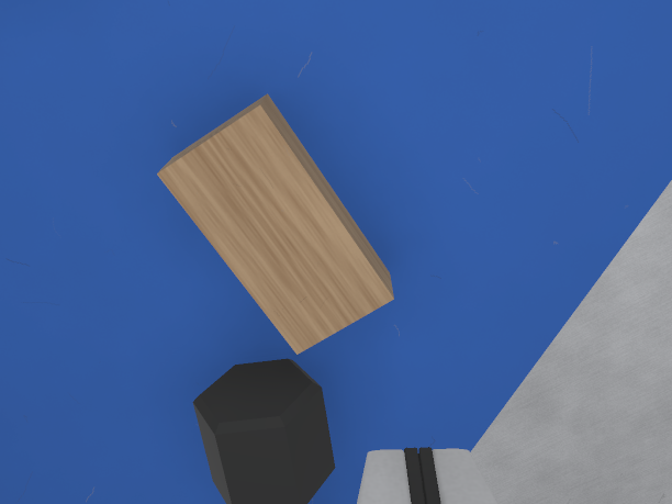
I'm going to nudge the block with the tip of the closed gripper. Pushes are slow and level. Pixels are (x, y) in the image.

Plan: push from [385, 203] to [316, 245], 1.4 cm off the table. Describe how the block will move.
It slides, and turns clockwise by about 25° (seen from above).
